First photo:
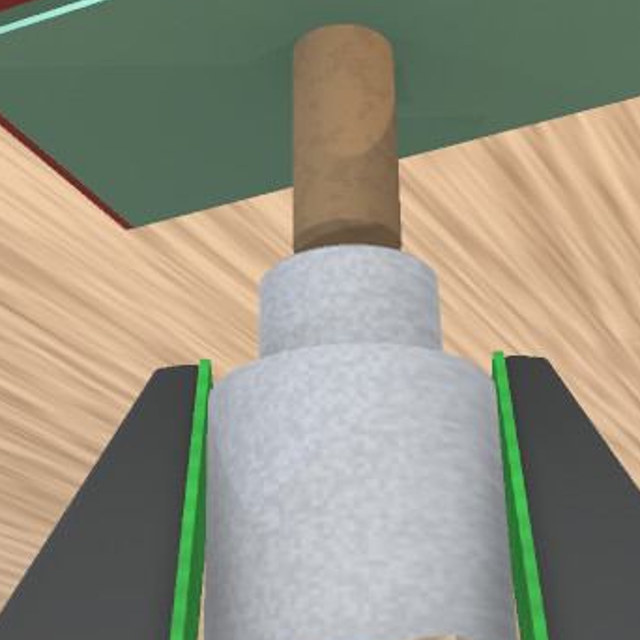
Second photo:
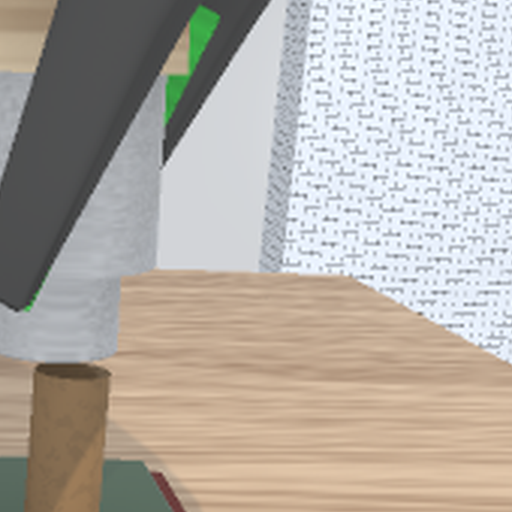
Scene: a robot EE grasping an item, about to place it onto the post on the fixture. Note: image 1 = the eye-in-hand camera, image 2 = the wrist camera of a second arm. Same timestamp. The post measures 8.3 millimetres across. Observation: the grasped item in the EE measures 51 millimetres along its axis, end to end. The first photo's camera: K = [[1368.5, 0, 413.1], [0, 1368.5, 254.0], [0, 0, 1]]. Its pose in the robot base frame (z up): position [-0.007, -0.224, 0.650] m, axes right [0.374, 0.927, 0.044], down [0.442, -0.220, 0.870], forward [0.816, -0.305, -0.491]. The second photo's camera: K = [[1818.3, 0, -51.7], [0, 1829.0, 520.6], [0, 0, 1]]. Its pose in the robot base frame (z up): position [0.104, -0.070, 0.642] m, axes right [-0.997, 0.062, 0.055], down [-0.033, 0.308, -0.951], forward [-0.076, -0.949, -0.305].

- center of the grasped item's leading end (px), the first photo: x=348, y=284
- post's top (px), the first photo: x=347, y=246
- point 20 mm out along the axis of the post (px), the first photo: x=353, y=498
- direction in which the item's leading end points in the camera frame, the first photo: [-0.05, -0.89, 0.46]
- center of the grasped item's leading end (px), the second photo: x=53, y=349
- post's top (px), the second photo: x=72, y=370
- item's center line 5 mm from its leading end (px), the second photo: x=55, y=303
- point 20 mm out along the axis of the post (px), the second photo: x=86, y=183
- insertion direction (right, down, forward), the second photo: [-0.06, 0.95, 0.30]
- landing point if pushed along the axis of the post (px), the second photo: x=52, y=368
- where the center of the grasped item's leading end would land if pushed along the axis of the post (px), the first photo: x=348, y=261

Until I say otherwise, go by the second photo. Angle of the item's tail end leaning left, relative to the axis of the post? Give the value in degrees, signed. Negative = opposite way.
2

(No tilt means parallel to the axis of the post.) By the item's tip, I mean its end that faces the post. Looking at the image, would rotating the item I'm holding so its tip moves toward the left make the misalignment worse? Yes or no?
No

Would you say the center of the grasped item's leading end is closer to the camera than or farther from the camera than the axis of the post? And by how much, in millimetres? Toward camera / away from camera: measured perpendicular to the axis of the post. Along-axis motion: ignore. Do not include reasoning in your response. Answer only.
farther, 1 mm

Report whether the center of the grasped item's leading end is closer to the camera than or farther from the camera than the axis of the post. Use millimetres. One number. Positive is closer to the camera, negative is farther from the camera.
-1

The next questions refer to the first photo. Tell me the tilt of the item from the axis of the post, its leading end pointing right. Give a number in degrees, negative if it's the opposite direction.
-1

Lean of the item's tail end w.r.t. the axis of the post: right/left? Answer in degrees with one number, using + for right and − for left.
1
